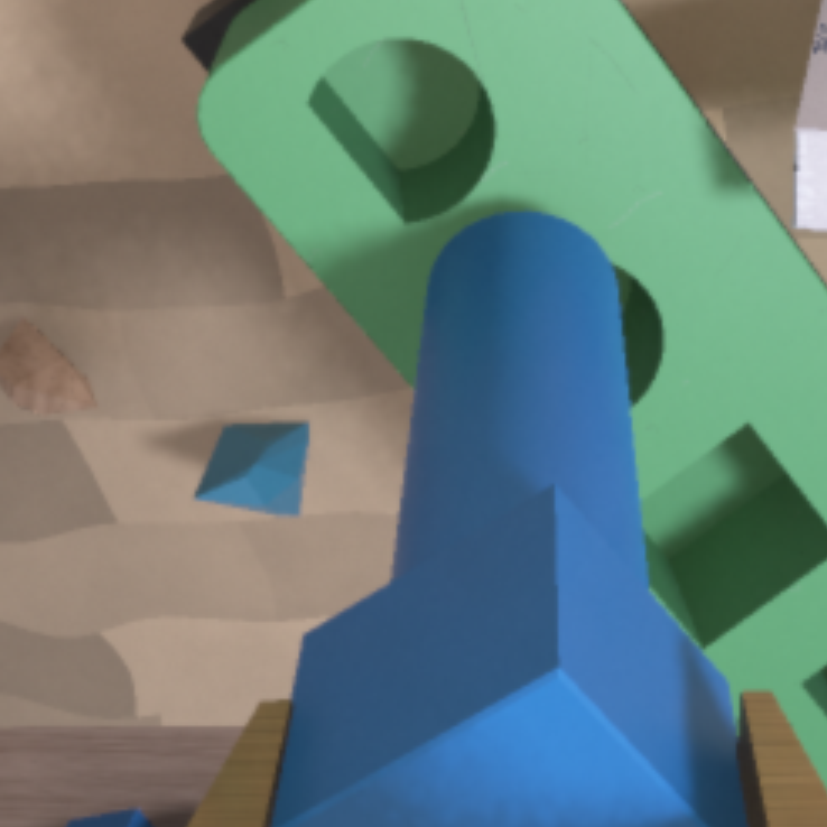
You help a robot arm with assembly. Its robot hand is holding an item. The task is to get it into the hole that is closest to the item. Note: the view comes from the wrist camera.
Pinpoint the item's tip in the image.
(522, 296)
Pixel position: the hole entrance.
(571, 346)
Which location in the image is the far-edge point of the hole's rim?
(598, 427)
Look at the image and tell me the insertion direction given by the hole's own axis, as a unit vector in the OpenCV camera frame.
[-0.16, -0.26, 0.95]
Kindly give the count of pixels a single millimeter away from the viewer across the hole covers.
5.8
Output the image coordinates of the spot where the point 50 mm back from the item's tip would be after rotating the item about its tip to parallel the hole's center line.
(565, 435)
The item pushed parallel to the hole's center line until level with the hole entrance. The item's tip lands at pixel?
(519, 285)
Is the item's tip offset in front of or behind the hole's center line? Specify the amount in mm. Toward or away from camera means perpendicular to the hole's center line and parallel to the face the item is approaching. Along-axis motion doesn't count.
In front, 12.5 mm
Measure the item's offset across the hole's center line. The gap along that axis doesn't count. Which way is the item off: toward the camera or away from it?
Toward the camera, 12.5 mm.
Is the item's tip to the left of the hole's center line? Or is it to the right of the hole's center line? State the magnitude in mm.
Left, 4.7 mm
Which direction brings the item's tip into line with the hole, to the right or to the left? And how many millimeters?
Right, 4.7 mm
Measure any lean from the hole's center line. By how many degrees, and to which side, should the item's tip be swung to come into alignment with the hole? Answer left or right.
8.8 degrees, left
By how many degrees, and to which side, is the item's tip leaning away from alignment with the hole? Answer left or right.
8.8 degrees, right
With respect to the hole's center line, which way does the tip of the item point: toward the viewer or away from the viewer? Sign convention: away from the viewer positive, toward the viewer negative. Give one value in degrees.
-7.1
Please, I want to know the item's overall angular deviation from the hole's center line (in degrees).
11.3°
